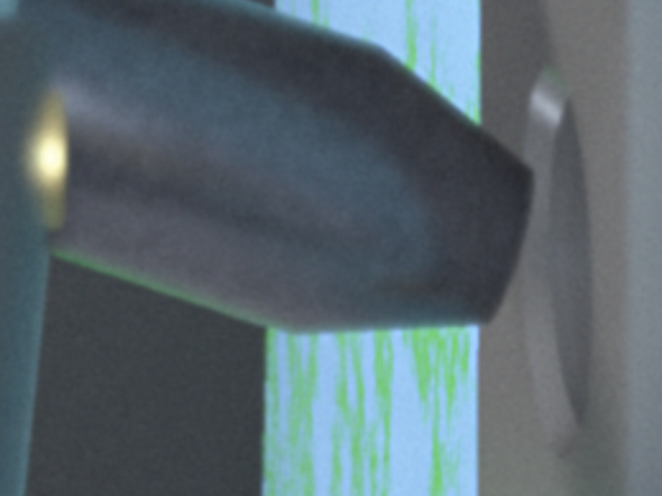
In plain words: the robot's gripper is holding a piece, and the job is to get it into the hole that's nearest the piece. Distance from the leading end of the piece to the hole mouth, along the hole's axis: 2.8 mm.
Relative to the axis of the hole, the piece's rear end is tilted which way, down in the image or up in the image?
up
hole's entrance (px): (553, 258)
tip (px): (507, 245)
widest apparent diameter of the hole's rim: 338 px
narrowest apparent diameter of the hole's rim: 61 px
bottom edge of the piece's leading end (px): (485, 325)
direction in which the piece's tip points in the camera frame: [0.95, 0.31, -0.04]
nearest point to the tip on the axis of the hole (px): (505, 258)
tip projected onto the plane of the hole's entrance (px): (556, 246)
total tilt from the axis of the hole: 18 degrees
